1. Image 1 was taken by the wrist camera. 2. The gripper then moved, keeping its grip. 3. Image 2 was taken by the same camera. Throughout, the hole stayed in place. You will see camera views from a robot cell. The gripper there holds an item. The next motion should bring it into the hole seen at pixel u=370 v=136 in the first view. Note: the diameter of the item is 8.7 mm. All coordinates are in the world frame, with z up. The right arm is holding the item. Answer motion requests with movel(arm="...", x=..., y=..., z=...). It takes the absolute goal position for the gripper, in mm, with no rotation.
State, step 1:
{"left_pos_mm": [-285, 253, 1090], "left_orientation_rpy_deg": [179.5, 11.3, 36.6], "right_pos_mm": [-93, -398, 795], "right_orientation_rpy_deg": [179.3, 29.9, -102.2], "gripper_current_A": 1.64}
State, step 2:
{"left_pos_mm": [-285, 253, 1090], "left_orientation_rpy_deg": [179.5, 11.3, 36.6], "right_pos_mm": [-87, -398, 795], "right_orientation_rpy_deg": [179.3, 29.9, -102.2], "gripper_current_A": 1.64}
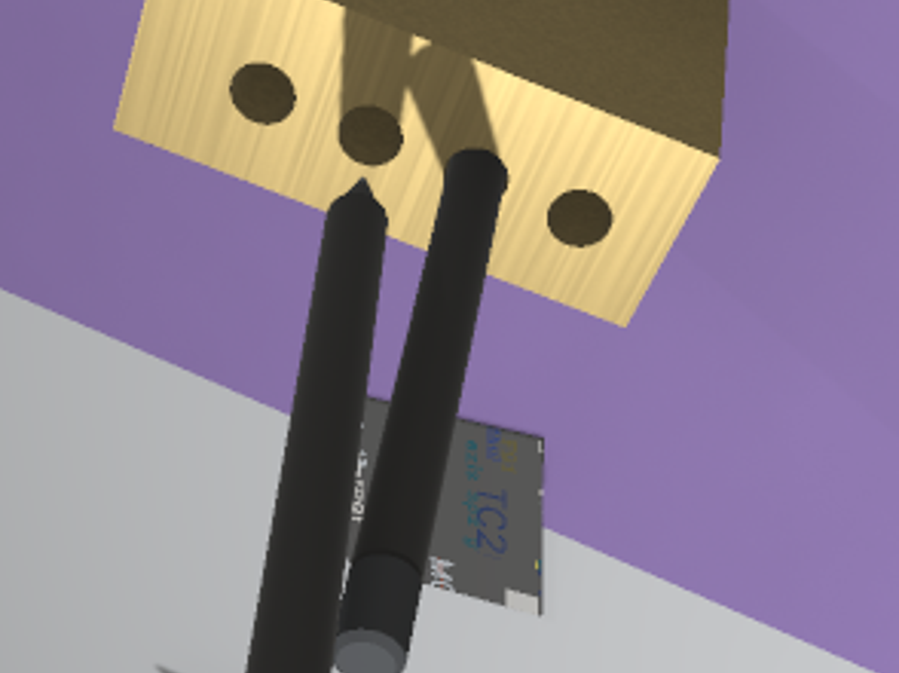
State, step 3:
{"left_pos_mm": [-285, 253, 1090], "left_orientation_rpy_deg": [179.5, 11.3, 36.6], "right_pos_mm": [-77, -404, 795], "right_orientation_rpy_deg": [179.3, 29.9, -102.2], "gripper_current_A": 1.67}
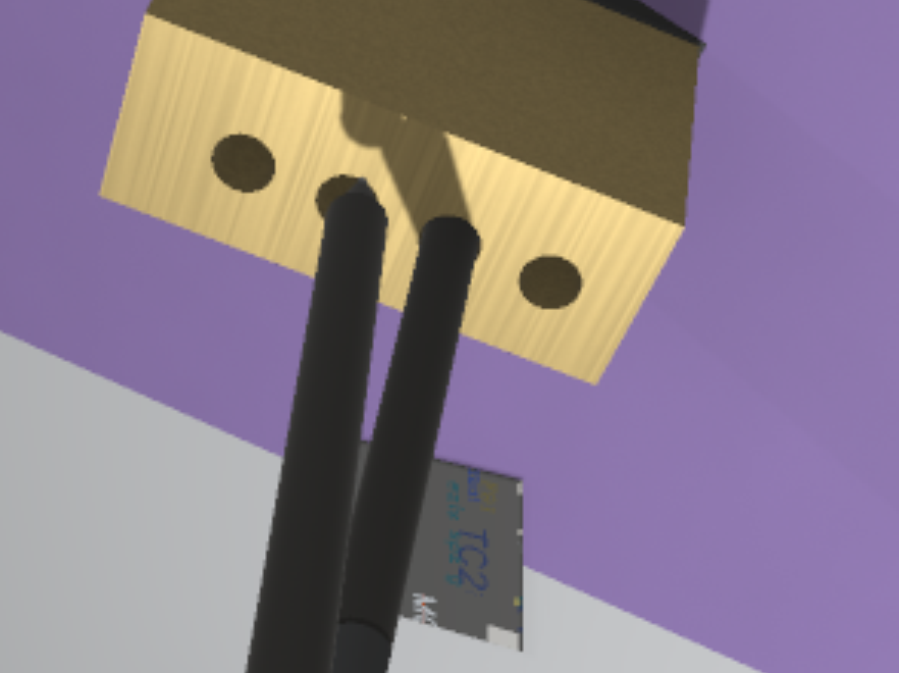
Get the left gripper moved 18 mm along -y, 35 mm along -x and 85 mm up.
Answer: movel(arm="left", x=-320, y=235, z=1175)
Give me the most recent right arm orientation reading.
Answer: [179.3, 29.9, -102.2]
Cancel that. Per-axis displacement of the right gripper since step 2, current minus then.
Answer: [10, -6, 0]
